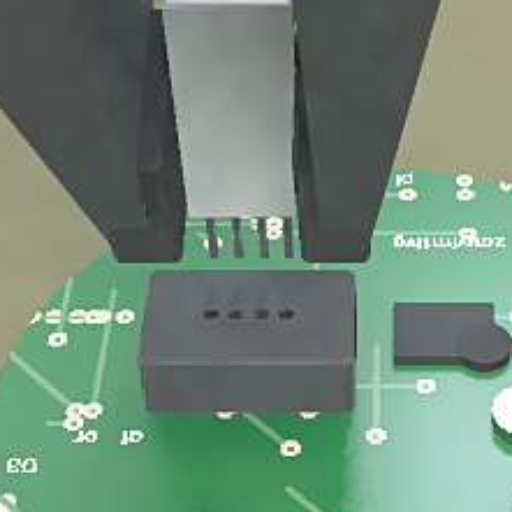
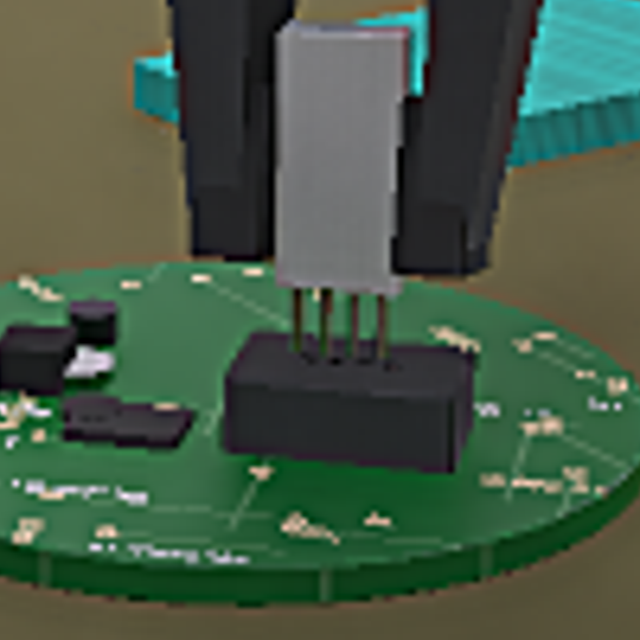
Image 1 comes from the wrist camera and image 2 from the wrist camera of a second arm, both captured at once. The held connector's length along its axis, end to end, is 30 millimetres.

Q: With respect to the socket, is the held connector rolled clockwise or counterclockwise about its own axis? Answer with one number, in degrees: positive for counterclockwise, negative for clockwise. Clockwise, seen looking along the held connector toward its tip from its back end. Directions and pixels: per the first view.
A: 0

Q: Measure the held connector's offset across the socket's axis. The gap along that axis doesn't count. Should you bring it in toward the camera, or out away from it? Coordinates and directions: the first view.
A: In toward the camera

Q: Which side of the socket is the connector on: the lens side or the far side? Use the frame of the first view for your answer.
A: the far side

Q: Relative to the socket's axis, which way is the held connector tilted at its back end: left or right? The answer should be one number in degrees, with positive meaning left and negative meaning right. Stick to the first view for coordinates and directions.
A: 0

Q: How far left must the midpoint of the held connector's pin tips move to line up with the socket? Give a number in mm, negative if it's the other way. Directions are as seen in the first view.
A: 0.9
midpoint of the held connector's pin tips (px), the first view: x=252, y=255
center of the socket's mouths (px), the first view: x=248, y=313
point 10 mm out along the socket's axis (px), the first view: x=241, y=237
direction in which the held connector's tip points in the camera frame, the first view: [0.00, 0.67, 0.74]
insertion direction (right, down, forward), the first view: [0.00, 0.67, 0.74]
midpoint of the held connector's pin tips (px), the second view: x=338, y=353
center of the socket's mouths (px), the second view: x=350, y=361
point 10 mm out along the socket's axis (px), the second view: x=353, y=258
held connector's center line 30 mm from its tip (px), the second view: x=346, y=29
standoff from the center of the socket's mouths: 2.8 mm
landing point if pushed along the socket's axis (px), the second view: x=338, y=382
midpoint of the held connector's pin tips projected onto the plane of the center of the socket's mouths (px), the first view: x=253, y=275

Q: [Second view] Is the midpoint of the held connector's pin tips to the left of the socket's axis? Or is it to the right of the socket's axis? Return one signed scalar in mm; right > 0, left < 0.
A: -1.1

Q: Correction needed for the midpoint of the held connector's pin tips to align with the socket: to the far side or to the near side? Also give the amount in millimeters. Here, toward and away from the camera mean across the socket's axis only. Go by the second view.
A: far side, 5.4 mm

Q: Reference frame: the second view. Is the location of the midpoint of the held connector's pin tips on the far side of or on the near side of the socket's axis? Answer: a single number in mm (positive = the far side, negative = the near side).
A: -5.4
